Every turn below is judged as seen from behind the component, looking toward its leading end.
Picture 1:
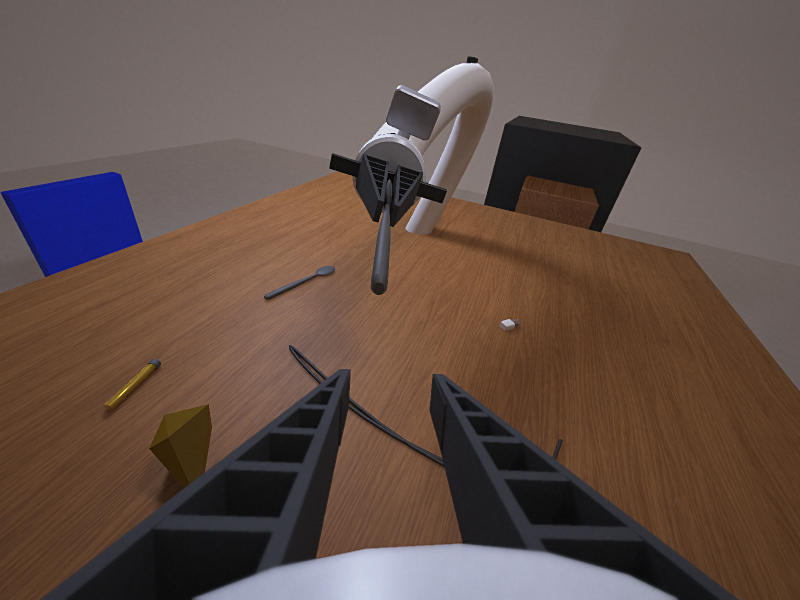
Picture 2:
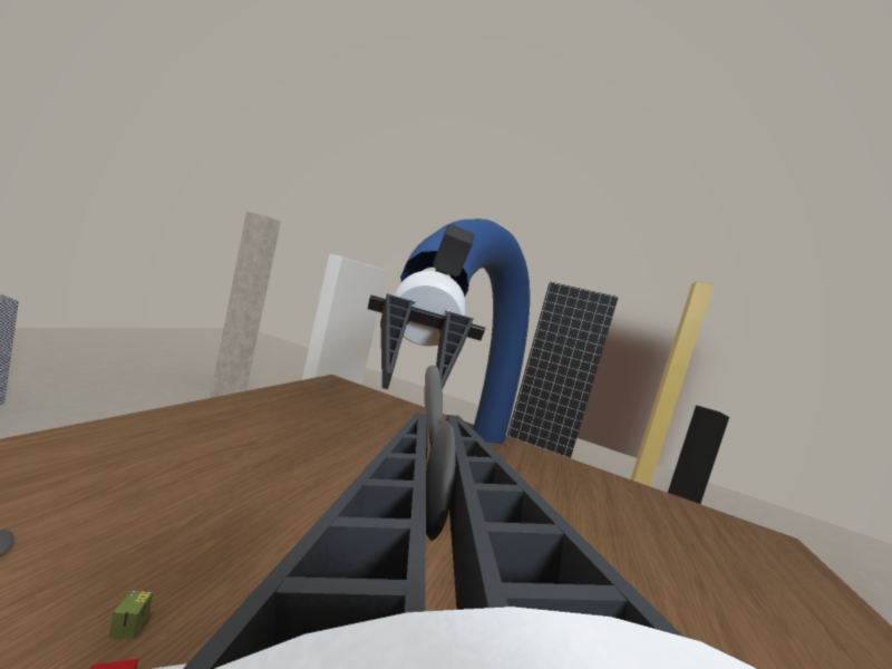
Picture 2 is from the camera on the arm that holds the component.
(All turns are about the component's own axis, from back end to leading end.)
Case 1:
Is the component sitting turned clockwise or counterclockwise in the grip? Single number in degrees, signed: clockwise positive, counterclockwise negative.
10
